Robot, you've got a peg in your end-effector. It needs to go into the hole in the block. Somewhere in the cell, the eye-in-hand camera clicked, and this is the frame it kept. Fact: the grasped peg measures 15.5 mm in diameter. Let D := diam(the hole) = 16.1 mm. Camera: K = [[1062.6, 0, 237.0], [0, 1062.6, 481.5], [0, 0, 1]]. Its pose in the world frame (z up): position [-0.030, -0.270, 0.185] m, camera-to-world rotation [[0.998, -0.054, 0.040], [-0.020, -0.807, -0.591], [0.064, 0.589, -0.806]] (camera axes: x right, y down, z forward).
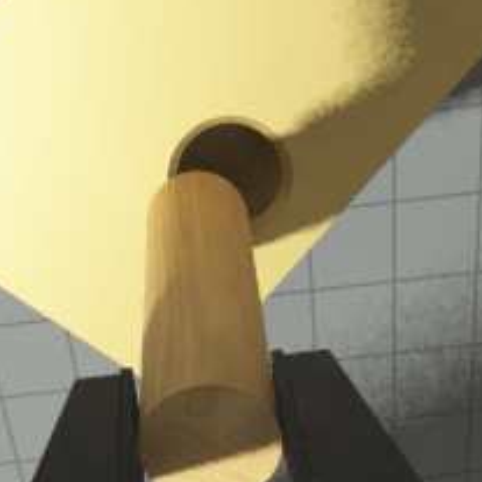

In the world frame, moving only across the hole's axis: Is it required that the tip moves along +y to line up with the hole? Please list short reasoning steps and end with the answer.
Move right ≈ 5.8 mm, along [1.00, 0.09, 0.00]
Move to the far side ≈ -5.8 mm, along [0.09, -1.00, 0.00]
y: 5.8 × 0.09 + -5.8 × -1.0 = 6.3 mm
So: Yes
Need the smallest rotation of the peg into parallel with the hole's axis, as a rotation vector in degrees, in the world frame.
[0, 1, 0]
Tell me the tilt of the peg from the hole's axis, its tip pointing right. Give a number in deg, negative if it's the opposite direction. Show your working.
Tip at [197, 220]
50 mm back along its center line: [206, 388]
If it were straight, that would be at [211, 388]
The difference has a component of 5.1 px left
At about 8.6 px/mm, that's 5.1 / 8.6 = 0.6 mm
Its back end leans asin(0.6 / 50) = 1° that way, so its tip points right
So: +1
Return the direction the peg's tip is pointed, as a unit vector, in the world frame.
[0.01, 0.00, -1.00]
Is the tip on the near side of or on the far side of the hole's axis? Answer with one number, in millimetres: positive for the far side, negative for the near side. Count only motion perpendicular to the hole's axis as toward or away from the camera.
+5.8
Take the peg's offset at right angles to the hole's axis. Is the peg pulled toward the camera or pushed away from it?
pushed
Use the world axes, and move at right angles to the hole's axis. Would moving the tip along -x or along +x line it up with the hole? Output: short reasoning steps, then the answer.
Move right ≈ 5.8 mm, along [1.00, 0.09, 0.00]
Move to the far side ≈ -5.8 mm, along [0.09, -1.00, 0.00]
x: 5.8 × 1.0 + -5.8 × 0.09 = 5.3 mm
So: +x
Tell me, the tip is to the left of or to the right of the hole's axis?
Left
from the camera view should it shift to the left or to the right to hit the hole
to the right
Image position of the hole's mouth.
[230, 179]
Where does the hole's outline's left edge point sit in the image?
[177, 185]
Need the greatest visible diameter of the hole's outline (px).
106 px
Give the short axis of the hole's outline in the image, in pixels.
102 px
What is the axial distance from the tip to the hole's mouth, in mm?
0.2 mm
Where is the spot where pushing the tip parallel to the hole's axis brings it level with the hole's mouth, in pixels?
[197, 219]
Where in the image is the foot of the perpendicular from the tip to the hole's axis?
[230, 179]
